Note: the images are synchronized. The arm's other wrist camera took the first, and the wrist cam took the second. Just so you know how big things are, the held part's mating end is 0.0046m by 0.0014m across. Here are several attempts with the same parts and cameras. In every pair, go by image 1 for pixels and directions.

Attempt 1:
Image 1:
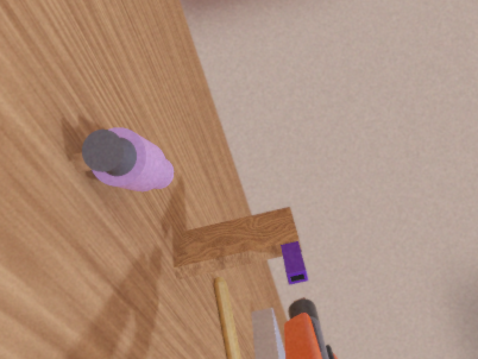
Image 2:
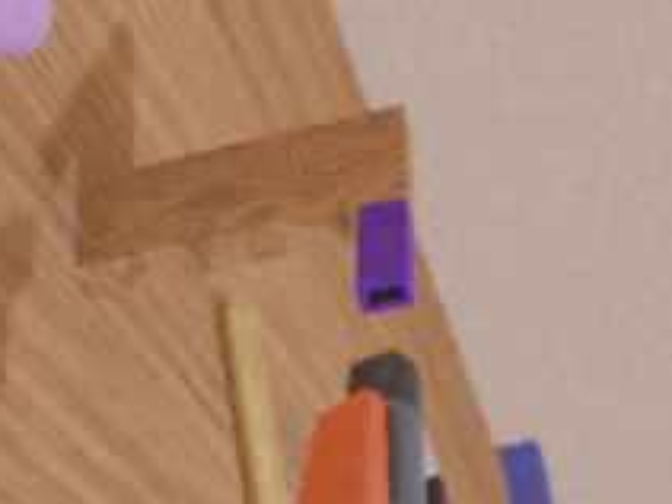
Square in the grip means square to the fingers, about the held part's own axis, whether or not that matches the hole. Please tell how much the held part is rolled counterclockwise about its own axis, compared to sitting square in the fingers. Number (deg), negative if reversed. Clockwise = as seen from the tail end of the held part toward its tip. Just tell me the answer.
-10
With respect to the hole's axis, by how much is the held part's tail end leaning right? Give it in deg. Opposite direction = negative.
0
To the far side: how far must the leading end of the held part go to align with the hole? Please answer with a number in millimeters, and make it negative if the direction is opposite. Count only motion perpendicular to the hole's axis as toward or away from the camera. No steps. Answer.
-3.8
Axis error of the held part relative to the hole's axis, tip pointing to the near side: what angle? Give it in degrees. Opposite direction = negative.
0

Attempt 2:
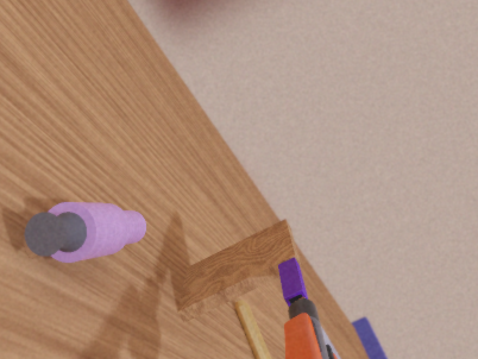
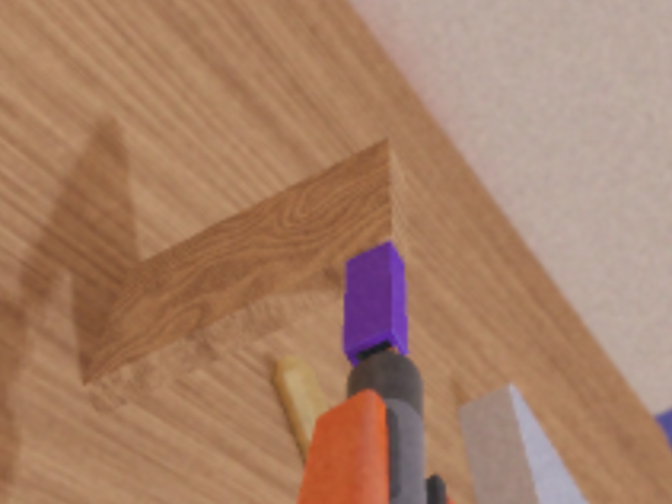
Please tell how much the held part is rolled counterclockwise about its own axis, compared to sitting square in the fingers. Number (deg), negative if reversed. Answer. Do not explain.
0
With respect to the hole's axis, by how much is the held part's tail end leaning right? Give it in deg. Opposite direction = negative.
0
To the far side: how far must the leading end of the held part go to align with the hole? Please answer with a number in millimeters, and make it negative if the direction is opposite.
0.0
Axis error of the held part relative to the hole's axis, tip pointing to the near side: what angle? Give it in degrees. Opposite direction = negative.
0

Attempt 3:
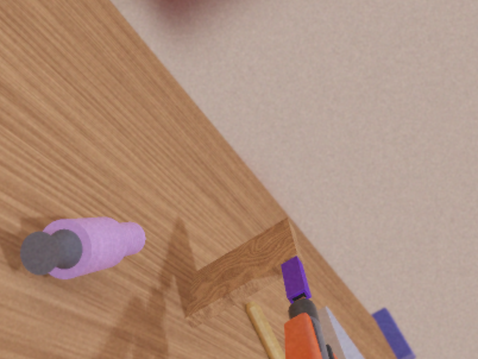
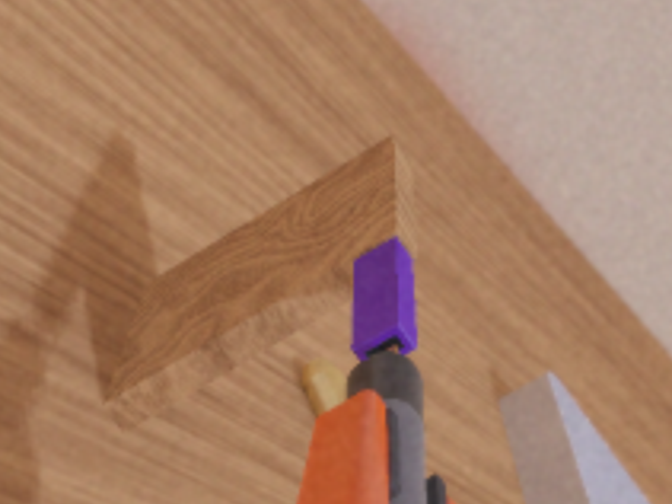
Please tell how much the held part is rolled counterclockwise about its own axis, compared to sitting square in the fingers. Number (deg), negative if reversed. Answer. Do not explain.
0
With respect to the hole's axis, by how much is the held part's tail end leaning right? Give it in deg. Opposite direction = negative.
0
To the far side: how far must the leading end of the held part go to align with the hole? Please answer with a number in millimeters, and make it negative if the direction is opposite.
0.0
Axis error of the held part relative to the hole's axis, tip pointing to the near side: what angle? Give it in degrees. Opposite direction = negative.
0
